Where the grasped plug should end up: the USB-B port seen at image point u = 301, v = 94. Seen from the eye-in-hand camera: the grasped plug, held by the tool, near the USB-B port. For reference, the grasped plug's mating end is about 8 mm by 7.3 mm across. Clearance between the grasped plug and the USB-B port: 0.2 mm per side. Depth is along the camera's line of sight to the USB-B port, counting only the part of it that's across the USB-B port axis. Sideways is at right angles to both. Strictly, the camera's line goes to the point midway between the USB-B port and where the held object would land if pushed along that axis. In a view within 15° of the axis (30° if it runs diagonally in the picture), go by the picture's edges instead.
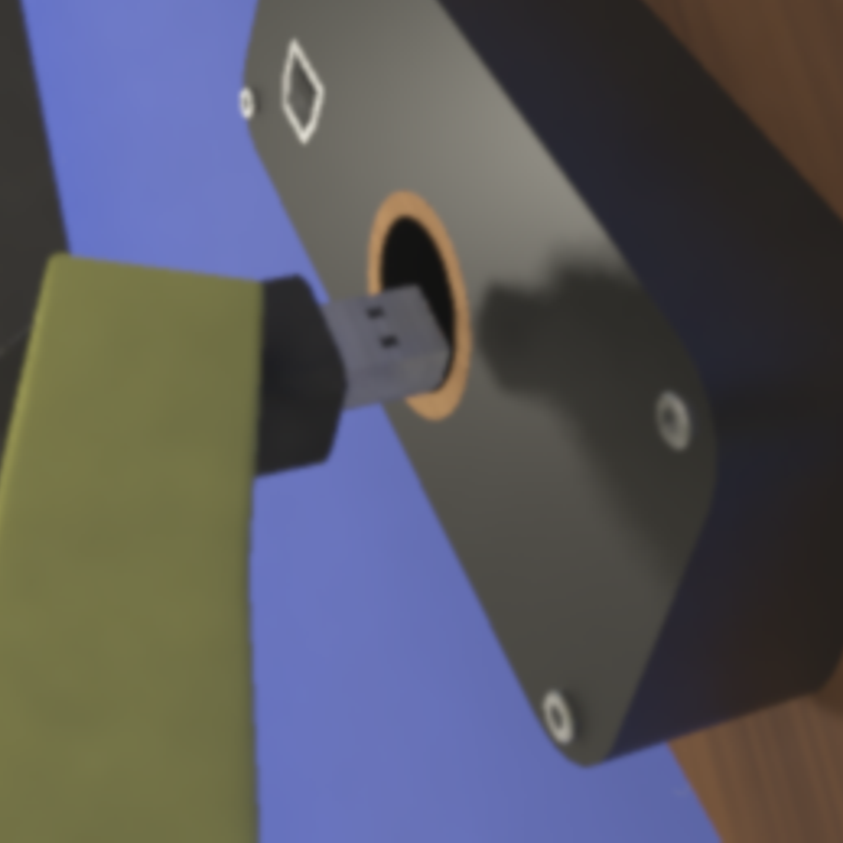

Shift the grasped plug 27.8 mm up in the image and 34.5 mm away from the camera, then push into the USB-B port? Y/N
No. Swing the grasped plug's tail end 2 deg toward the camera, pivoting on its tip. Then make that move, and slide it straight in.
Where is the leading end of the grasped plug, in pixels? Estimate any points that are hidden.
[427, 343]
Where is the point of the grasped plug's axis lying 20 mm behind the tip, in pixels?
[237, 380]
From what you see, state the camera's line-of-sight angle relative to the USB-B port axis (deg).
67
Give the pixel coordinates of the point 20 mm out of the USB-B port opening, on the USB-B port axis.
[148, 110]
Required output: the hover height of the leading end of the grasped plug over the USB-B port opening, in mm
4.7
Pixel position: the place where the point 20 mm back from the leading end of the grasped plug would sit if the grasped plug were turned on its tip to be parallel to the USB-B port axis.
[240, 378]
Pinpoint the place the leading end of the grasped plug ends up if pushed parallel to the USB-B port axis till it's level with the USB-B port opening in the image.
[468, 336]
